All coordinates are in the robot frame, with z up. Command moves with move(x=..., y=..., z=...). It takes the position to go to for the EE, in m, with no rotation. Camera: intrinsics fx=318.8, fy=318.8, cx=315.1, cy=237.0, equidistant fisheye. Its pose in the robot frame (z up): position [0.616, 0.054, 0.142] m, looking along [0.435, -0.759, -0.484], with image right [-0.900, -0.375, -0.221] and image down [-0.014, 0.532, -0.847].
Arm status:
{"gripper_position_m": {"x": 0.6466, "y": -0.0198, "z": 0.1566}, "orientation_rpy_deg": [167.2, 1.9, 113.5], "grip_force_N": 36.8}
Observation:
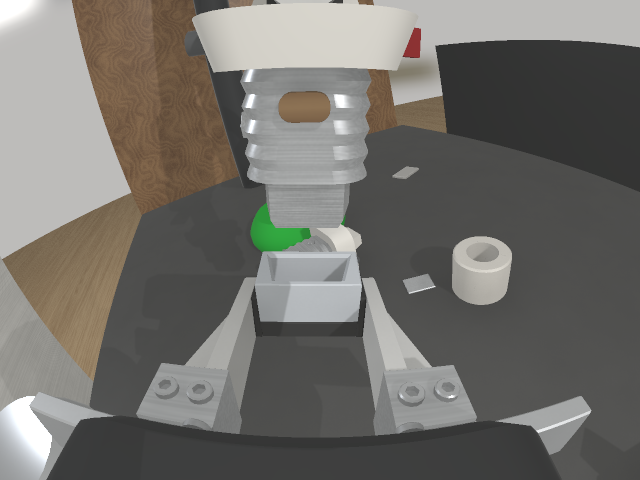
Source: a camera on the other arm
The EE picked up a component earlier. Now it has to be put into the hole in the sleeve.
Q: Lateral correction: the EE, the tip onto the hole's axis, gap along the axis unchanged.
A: move(x=0.6464, y=-0.0199, z=0.1566)
